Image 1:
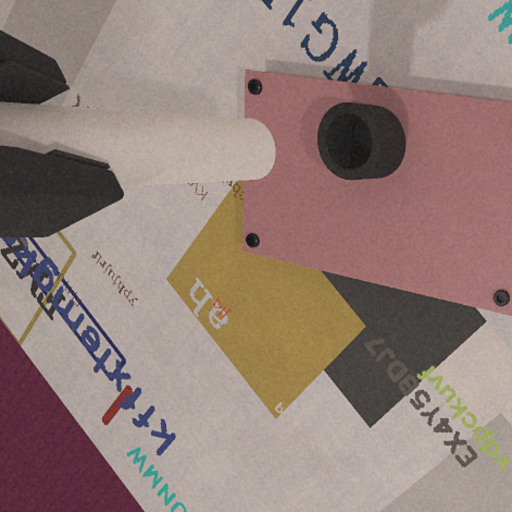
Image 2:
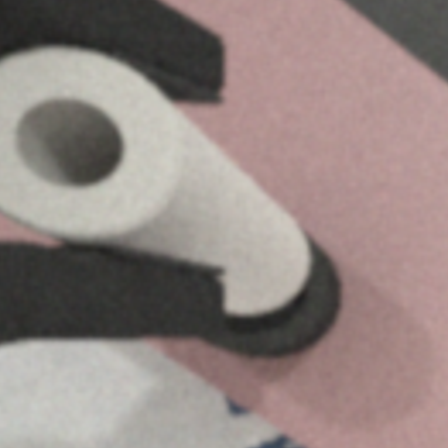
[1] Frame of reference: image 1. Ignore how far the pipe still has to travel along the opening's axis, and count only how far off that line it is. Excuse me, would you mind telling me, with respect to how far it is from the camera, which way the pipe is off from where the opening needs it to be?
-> Too far from the camera
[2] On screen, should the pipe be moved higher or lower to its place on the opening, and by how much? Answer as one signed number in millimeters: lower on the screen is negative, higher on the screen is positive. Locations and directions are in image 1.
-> +2.6 mm
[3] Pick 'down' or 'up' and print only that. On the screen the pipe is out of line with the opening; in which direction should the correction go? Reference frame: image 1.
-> up
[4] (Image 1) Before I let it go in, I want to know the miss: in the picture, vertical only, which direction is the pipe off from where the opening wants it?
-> Down
